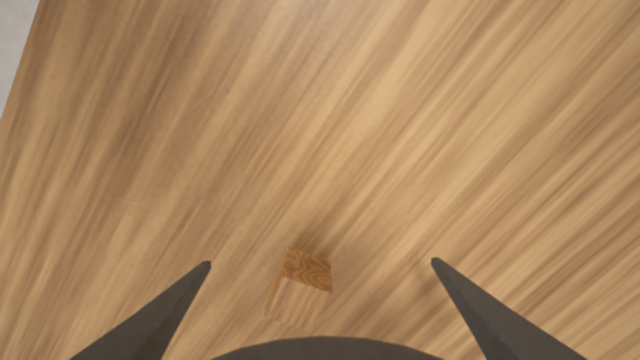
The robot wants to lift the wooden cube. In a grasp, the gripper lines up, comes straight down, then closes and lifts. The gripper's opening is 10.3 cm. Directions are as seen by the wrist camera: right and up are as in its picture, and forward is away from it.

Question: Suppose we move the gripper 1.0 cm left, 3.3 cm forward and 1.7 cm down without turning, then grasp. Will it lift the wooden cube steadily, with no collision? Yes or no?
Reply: Yes

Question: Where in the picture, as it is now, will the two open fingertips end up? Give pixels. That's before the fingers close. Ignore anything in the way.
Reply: (217, 275) and (391, 272)

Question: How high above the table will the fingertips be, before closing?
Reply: 0.7 cm
